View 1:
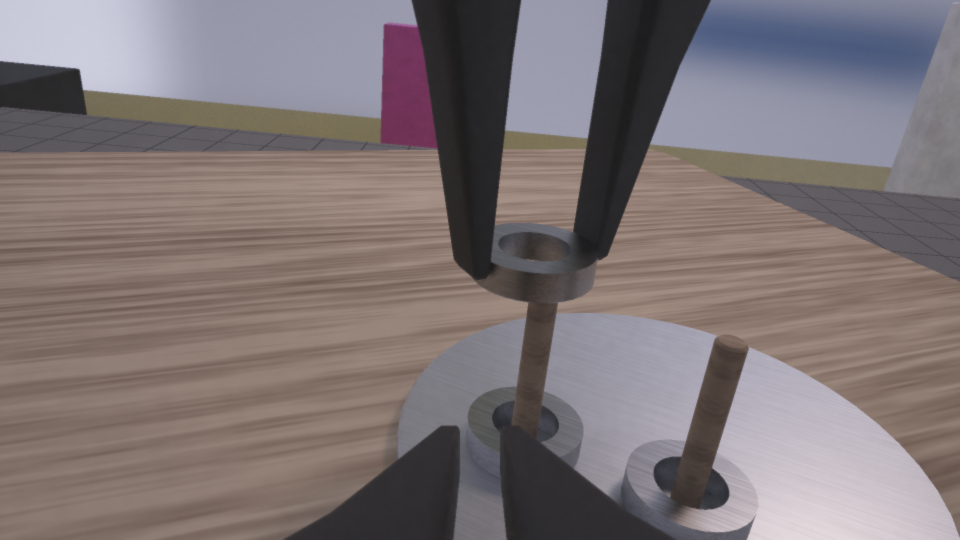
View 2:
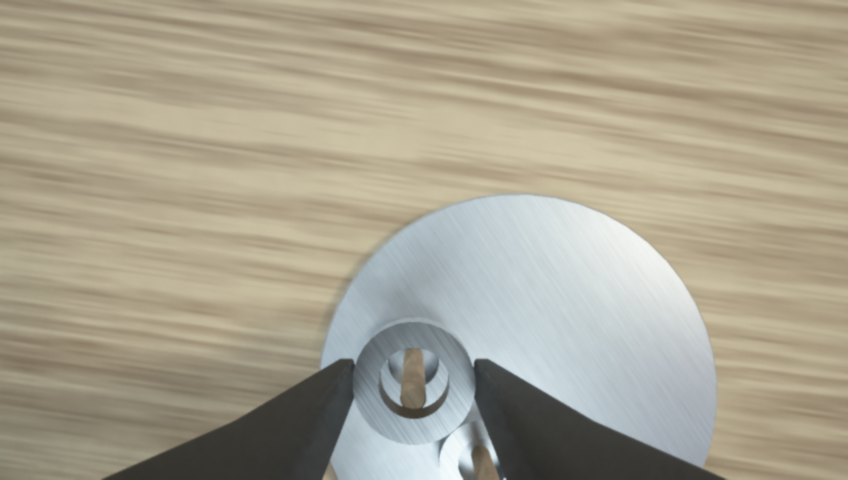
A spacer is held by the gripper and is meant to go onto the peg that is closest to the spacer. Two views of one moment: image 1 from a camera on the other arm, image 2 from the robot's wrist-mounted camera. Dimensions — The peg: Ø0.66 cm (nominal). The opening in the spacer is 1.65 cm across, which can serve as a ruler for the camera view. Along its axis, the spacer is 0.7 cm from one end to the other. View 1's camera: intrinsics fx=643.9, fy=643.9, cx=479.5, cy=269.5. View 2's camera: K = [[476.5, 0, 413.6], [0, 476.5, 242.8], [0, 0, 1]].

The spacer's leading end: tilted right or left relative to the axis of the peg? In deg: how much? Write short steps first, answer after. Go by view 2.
Leading end at (414, 374)
10 mm back along its center line: (413, 387)
If it were straight, that would be at (414, 387)
The difference has a component of 1.1 px left
At about 4.46 px/mm, that's 1.1 / 4.46 = 0.2 mm
Its back end leans asin(0.2 / 10) = 1° that way, so its leading end points right
Answer: 1 deg right

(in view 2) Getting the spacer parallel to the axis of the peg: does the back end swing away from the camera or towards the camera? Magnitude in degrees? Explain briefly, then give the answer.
Leading end at (414, 374)
10 mm back along its center line: (413, 387)
If it were straight, that would be at (414, 387)
The difference has a component of 0.1 px towards the camera
At about 4.46 px/mm, that's 0.1 / 4.46 = 0.0 mm
Its back end leans asin(0.0 / 10) = 0° that way
Answer: 0 deg

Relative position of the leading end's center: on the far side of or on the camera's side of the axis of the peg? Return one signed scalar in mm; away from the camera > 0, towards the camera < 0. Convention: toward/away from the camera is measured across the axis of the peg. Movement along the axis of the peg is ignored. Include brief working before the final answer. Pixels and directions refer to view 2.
View 2: leading end at (414, 374), peg at (413, 399)
View 1: leading end at (531, 274), peg at (545, 287)
Let g be the gap along the axis, d the offset away from view 2's camera, and s the offset to the right in view 2
s ≈ 0.3 mm
In view 2 it looks -5.7 mm out along the axis: 0.31 g + 0.95 d = -5.7
In view 1 it looks 2.6 mm out along the axis: 0.9 g - 0.33 d + 0.27 s = 2.6
Solving: g = 0.5 mm, d = -6.2 mm
Answer: -6.2
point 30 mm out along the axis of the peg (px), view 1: (565, 154)
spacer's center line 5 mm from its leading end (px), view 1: (533, 254)
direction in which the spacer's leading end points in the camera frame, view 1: [-0.07, 0.90, 0.42]
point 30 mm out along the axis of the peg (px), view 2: (413, 452)
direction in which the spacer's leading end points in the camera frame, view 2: [0.02, 0.00, 1.00]
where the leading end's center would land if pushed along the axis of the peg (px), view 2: (414, 374)
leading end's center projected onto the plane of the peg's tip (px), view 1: (531, 276)

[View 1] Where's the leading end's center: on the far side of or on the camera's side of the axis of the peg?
far side

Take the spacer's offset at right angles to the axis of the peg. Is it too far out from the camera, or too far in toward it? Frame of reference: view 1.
Too far out from the camera, 5.0 mm.
